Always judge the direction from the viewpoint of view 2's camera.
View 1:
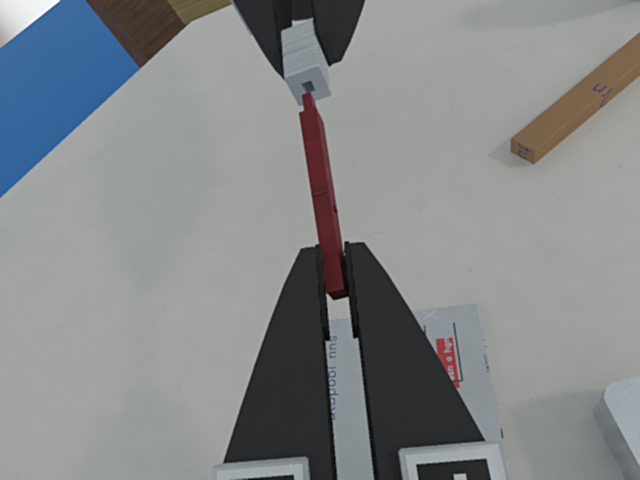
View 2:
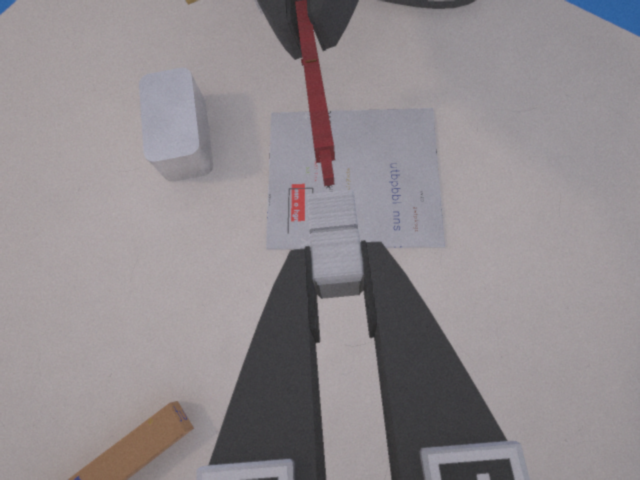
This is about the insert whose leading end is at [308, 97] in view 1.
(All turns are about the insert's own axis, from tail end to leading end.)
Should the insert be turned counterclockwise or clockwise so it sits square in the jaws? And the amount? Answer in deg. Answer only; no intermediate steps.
15.3° counterclockwise
